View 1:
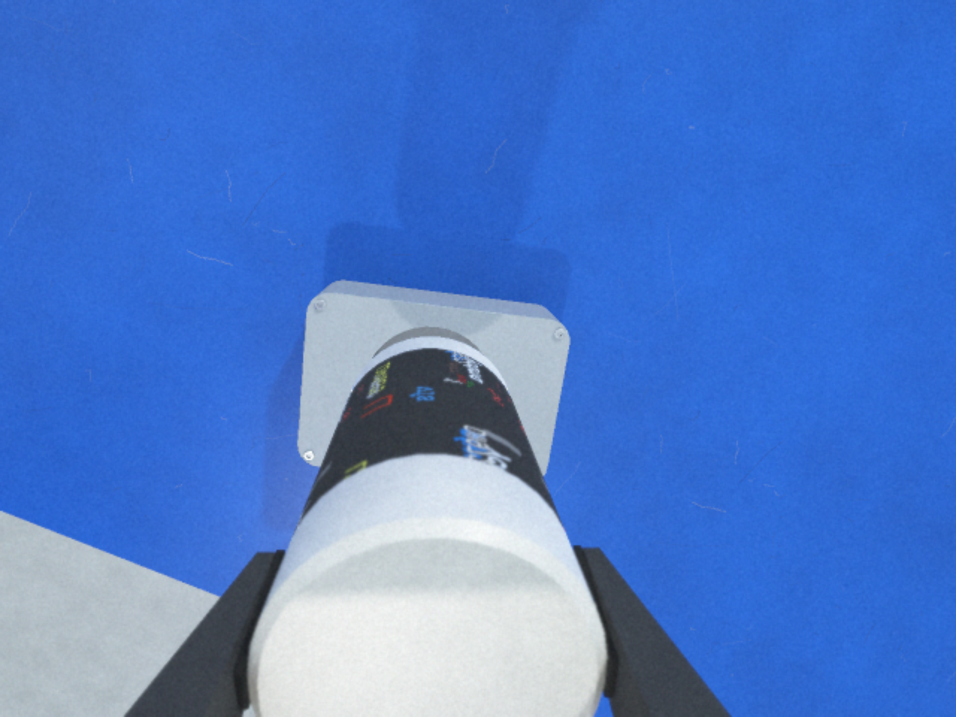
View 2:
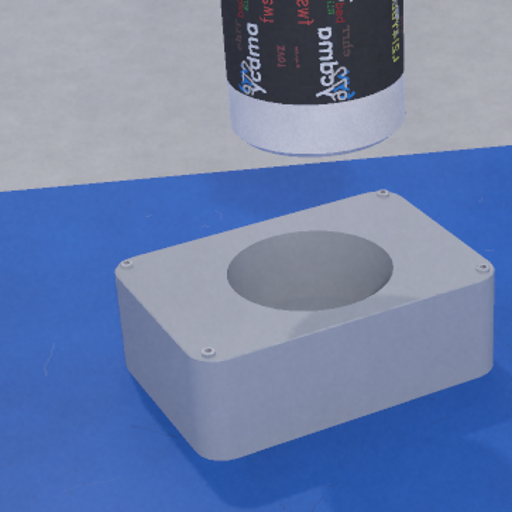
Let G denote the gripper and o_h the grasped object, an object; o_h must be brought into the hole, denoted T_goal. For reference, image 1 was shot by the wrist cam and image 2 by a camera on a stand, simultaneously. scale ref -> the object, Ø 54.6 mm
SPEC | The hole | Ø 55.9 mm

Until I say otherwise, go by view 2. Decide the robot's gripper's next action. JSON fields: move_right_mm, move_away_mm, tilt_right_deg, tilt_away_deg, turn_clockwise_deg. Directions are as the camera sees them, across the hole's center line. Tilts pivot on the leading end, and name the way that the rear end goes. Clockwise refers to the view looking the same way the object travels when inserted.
{"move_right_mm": -4.9, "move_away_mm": 8.6, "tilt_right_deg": 0, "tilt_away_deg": 0, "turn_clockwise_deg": 0}

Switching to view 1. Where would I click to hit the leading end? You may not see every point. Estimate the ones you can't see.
(430, 414)

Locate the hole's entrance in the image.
(429, 390)

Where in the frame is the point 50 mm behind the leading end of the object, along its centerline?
(430, 481)

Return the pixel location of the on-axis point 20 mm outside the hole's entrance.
(429, 405)

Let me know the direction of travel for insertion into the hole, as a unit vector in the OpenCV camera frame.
[-0.07, -0.26, 0.96]

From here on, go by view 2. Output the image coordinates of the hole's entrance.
(310, 269)

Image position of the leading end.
(317, 122)

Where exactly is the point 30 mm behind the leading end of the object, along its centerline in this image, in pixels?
(313, 31)

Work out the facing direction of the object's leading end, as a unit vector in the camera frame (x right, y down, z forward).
[0.04, 0.85, 0.52]

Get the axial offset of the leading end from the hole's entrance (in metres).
0.057 m

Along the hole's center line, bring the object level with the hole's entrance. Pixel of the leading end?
(325, 281)

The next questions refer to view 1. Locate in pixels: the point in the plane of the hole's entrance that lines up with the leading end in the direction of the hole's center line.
(430, 368)
